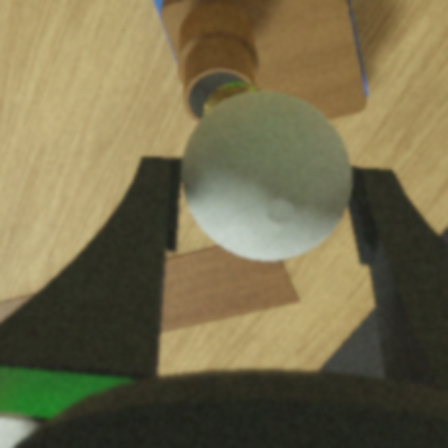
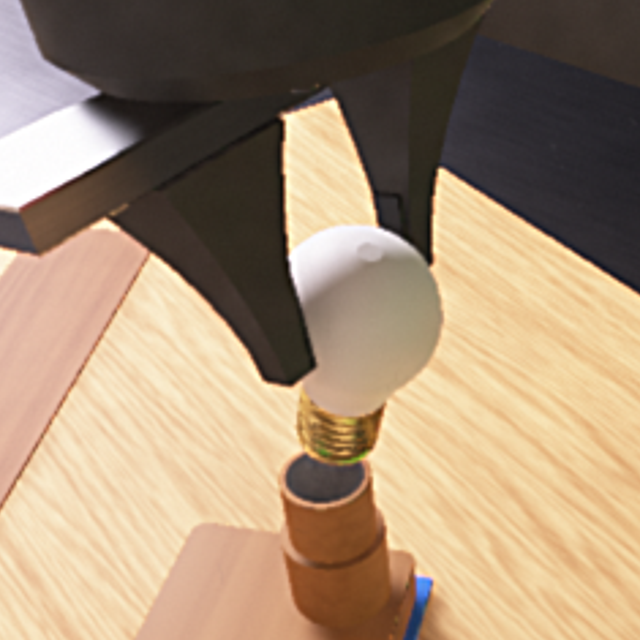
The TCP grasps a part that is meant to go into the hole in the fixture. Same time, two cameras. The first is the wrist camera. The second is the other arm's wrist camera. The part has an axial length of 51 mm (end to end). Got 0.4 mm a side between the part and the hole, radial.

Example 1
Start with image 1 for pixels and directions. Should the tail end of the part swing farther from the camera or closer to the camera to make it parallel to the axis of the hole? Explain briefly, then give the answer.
If it were straight, the part would be seen about 34° from end-on
It's seen about 19° from end-on
Its tail end leans 34 - 19 = 15° closer to the camera, so its leading end points farther from the camera
Answer: Farther
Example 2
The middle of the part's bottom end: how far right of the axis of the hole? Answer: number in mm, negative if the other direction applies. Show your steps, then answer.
Leading end at [237, 114], hole at [220, 99]
Gap along the axis ≈ 18.1 mm
Pushed straight in, it lands at [232, 76]
Its miss has a component of 14.6 px right
Scale that way ≈ 3.72 px/mm
Offset = 14.6 / 3.72 = 3.9 mm
Answer: 3.9
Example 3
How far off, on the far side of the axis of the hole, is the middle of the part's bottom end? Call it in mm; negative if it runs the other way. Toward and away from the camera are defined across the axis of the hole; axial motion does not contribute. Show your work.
Image 1: leading end at [237, 114], hole at [220, 99]
Image 2: leading end at [336, 433], hole at [325, 475]
Let g be the gap along the axis, d the offset away from image 1's camera, and s the offset to the right in image 1
s ≈ 3.9 mm
In image 1 it looks 3.7 mm out along the axis: 0.53 g + 0.85 d - 0.02 s = 3.7
In image 2 it looks 3.6 mm across the axis (right is positive): -0.84 d - 0.55 s = 3.6
Solving: g = 18.1 mm, d = -6.8 mm
Answer: -6.8
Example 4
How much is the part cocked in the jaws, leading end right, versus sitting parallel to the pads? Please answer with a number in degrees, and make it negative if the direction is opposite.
-5
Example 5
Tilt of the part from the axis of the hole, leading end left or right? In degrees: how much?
5° left
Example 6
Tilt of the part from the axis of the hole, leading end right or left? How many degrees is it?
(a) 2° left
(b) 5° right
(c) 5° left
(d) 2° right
c
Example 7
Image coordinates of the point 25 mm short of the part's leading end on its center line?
[254, 151]
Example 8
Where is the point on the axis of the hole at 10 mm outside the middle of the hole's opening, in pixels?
[222, 120]
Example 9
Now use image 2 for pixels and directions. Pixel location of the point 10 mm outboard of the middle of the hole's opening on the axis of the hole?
[320, 441]
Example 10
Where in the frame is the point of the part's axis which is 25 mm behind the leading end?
[351, 353]
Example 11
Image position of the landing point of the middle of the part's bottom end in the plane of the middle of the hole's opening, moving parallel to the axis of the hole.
[345, 495]
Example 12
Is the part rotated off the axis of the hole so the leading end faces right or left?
Left
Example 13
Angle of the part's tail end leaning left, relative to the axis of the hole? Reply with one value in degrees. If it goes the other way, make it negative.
-10
